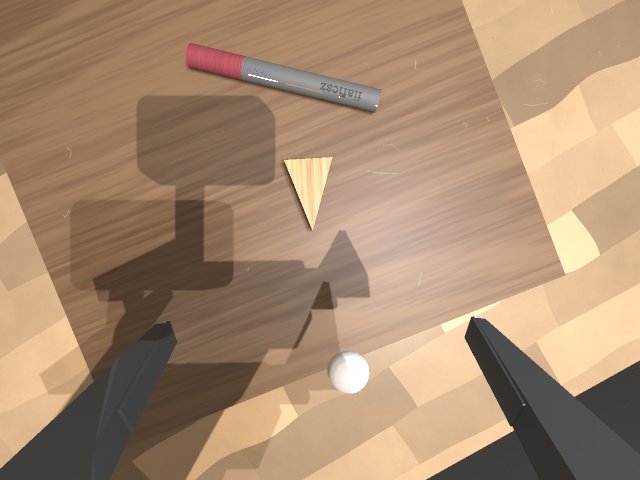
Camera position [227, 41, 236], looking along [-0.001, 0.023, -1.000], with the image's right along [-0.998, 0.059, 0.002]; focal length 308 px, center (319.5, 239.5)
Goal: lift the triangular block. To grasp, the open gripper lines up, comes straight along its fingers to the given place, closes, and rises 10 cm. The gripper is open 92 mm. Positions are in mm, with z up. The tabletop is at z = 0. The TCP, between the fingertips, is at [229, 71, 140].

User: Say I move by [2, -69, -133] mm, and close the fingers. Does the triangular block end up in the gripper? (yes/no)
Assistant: yes

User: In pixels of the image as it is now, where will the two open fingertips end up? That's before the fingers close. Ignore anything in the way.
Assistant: [249, 181] and [373, 179]

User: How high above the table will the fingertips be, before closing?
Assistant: 7 mm
